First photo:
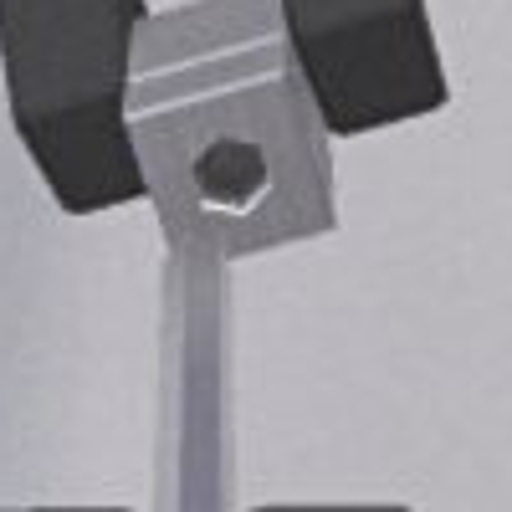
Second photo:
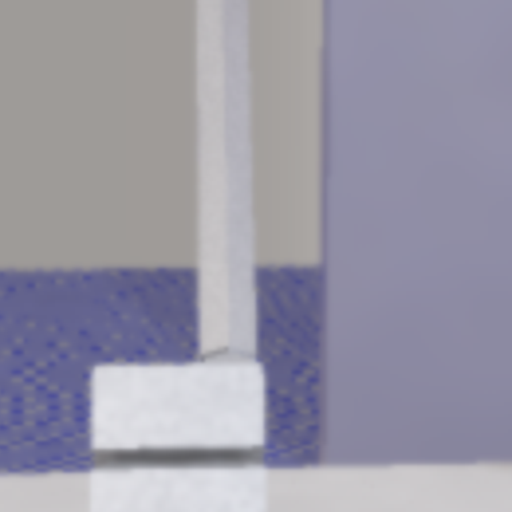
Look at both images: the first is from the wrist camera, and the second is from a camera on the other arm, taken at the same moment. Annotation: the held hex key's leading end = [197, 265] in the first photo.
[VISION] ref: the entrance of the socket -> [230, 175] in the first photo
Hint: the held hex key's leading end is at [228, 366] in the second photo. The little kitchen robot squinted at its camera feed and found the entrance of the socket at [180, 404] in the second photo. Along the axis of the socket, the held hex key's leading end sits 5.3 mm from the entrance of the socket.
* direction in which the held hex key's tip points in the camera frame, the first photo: [-0.04, -0.32, 0.95]
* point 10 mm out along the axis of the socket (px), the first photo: [230, 228]
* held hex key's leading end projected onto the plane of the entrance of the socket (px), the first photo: [198, 236]
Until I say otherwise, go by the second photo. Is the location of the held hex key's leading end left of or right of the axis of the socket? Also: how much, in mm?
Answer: right, 3.6 mm
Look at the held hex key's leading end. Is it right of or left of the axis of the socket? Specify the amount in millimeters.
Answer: right, 3.6 mm
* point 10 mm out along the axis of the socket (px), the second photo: [179, 287]
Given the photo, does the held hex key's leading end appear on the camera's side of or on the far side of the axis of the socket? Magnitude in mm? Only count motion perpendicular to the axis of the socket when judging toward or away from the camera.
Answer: far side, 3.7 mm
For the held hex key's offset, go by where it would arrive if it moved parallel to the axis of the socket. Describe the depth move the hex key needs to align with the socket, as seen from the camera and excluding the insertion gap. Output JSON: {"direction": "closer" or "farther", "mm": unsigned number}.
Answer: {"direction": "closer", "mm": 3.7}
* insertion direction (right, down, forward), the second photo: [0.03, 0.81, -0.58]
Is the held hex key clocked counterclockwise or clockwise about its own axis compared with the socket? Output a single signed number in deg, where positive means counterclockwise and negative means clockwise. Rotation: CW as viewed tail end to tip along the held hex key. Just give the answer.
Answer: 2
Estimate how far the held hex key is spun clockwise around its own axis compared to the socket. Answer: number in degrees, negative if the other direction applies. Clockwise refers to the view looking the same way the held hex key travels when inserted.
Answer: -2
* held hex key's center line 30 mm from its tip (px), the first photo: [194, 466]
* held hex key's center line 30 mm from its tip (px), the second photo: [222, 55]
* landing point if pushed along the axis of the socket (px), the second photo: [229, 428]
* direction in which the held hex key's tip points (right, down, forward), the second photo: [0.03, 0.80, -0.60]
